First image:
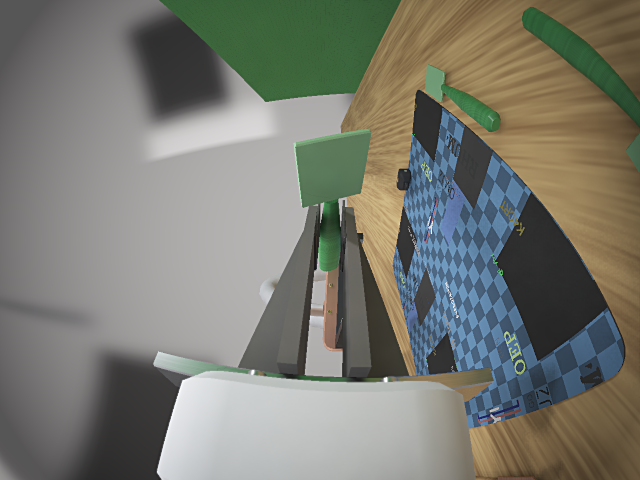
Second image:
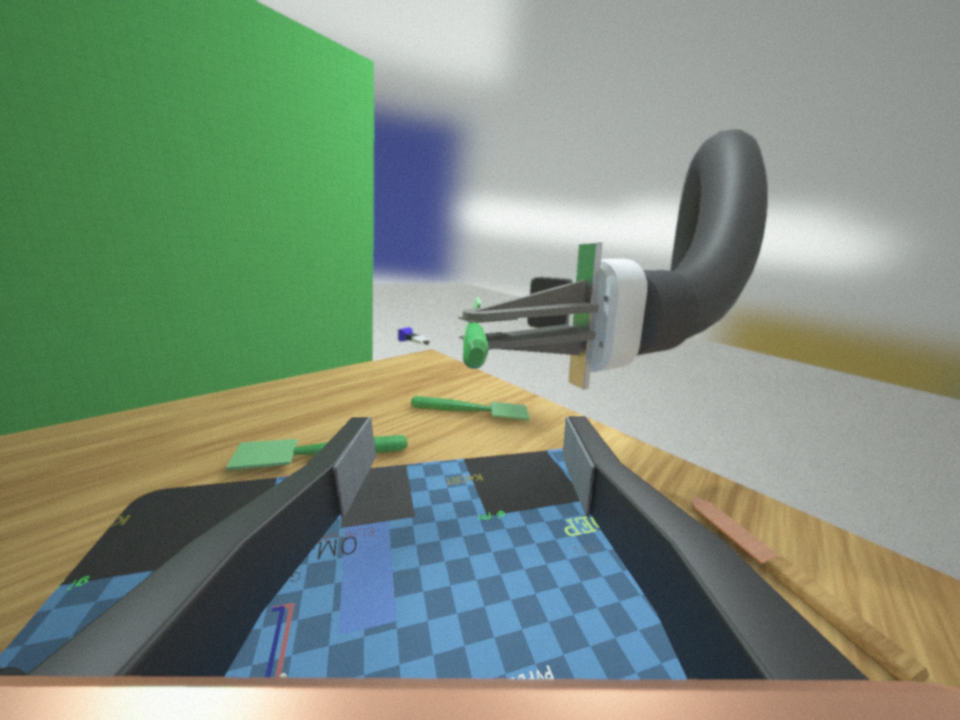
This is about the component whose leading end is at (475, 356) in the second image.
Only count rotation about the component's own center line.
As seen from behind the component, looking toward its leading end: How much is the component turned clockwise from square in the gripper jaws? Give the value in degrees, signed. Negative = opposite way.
-20
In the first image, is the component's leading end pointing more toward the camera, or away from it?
Away
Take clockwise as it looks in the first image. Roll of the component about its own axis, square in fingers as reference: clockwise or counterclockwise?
Counterclockwise
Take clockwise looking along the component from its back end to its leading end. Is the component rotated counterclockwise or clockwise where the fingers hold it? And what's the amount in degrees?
20 deg counterclockwise
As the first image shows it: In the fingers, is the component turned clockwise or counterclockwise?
Counterclockwise
